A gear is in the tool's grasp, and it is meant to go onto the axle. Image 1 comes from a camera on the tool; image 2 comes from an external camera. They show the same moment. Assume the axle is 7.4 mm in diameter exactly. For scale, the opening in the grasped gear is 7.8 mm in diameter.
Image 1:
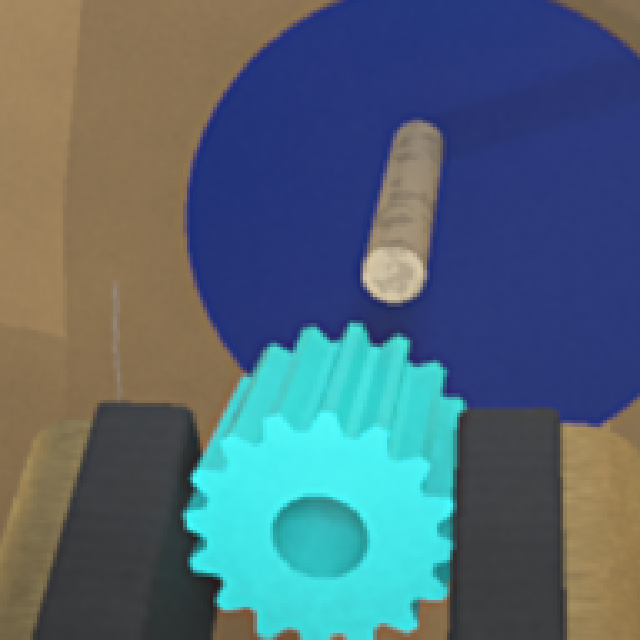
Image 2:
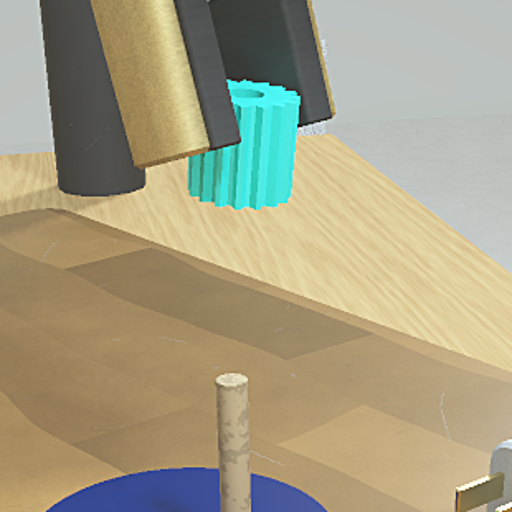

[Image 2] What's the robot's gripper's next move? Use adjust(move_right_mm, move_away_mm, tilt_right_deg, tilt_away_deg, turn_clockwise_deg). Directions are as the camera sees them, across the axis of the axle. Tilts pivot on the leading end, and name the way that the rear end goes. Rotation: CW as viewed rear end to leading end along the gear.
adjust(-2.9, 1.8, -5, 4, 0)
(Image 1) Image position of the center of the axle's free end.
(393, 274)
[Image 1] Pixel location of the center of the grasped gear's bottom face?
(349, 434)
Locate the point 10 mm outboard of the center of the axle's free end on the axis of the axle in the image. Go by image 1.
(386, 310)
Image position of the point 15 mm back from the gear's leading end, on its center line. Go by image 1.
(328, 506)
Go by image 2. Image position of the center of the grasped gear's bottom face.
(239, 192)
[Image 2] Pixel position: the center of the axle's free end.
(231, 379)
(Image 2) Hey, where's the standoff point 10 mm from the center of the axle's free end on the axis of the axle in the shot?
(230, 338)
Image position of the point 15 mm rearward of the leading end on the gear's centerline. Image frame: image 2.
(243, 121)
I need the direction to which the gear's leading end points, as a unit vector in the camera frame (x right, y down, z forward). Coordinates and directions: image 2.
[-0.07, 0.84, 0.54]
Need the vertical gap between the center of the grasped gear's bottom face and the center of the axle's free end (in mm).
43.5
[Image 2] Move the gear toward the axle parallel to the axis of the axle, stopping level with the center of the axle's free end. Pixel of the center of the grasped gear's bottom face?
(244, 382)
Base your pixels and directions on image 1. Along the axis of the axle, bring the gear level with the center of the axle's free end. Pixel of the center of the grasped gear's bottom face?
(387, 248)
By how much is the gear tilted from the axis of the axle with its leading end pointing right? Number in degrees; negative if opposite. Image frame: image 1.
2
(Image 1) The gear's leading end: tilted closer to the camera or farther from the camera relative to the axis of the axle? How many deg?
6 deg farther
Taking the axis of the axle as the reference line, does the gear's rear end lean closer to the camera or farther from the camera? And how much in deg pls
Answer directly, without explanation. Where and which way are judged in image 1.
6 deg closer
